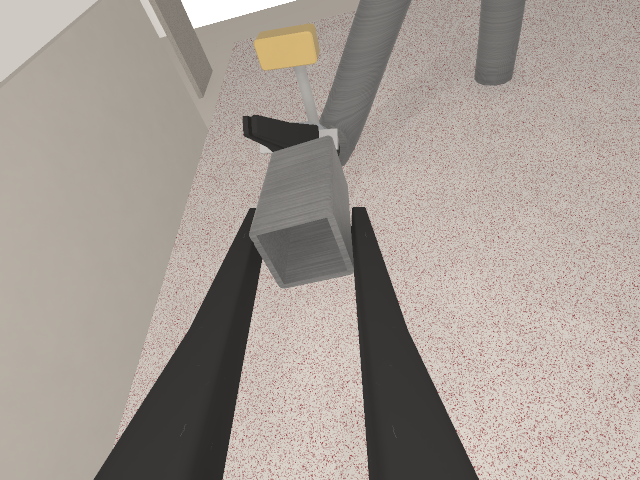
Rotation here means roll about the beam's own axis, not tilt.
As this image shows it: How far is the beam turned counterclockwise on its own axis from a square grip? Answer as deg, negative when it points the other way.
17
